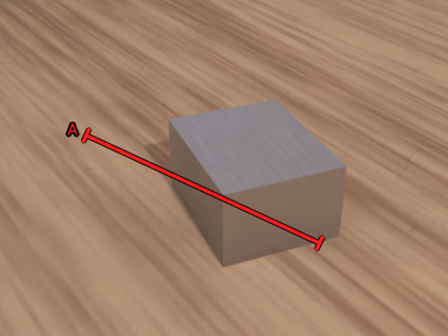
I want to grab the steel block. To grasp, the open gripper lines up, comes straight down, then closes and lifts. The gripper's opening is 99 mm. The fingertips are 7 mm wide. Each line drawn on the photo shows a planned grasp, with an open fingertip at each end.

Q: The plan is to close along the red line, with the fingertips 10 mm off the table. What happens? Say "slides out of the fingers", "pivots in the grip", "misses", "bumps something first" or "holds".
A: slides out of the fingers
